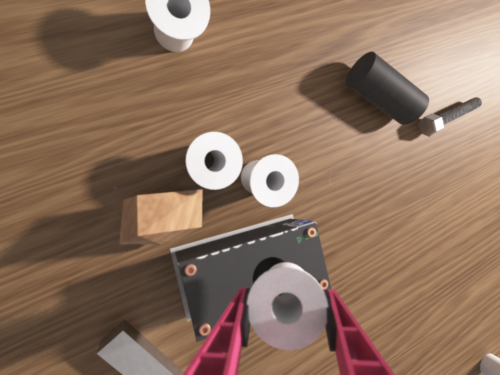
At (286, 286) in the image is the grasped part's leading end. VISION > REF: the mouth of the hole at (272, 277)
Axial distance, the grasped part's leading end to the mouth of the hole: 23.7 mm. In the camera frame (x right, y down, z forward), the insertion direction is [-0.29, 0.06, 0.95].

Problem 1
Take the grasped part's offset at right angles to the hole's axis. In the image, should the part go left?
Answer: No

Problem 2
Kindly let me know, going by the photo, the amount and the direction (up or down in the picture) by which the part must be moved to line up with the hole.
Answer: Down, 1.7 mm

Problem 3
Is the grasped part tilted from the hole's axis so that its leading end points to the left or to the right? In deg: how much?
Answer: right, 24°

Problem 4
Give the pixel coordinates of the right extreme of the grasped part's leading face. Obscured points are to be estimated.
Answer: (310, 286)

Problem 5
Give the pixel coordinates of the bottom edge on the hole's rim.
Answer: (272, 298)

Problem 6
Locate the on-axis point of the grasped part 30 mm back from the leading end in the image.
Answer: (286, 306)

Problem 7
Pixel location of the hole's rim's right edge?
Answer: (290, 276)

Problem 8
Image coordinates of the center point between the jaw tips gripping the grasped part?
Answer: (286, 299)

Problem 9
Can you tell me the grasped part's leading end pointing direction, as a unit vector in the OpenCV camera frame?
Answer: [0.12, 0.07, 0.99]

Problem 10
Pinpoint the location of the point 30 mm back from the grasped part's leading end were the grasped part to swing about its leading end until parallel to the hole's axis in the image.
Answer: (317, 306)

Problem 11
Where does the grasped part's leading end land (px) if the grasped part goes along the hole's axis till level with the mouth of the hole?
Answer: (269, 274)
